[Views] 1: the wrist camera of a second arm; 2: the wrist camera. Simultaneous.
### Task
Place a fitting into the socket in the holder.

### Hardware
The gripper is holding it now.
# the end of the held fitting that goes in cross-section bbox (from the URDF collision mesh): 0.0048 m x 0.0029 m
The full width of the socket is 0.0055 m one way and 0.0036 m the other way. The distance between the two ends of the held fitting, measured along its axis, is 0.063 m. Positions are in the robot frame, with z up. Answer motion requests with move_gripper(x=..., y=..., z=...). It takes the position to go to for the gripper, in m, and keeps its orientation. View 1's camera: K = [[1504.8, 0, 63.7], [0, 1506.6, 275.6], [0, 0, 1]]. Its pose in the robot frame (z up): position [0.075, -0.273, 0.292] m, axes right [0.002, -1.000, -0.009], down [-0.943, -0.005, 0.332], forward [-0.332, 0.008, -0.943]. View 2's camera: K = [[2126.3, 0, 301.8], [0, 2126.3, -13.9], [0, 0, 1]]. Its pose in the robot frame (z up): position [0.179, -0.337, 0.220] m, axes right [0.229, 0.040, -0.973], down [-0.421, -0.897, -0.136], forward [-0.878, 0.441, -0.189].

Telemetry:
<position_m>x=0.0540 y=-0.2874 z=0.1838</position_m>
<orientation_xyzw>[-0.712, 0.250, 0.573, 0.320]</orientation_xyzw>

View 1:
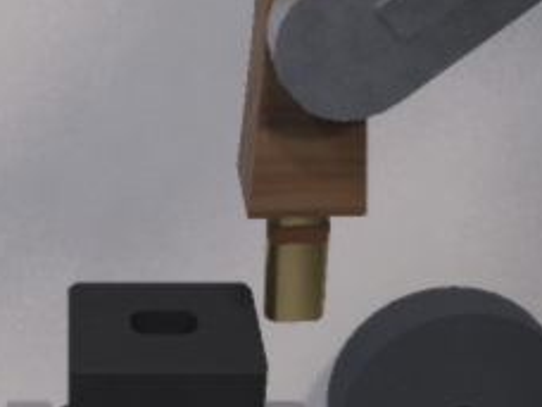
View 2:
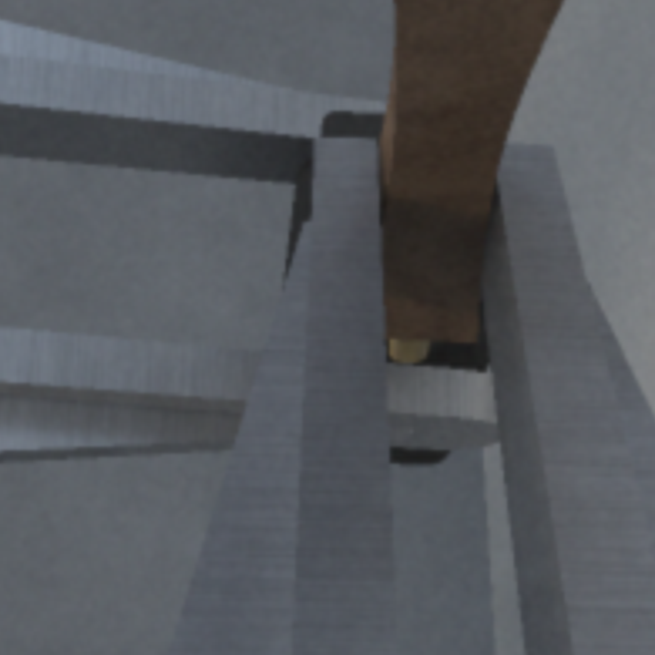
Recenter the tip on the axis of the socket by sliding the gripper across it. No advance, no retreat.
move_gripper(x=0.0540, y=-0.2771, z=0.1839)

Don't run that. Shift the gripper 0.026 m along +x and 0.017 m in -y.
move_gripper(x=0.0800, y=-0.3044, z=0.1838)
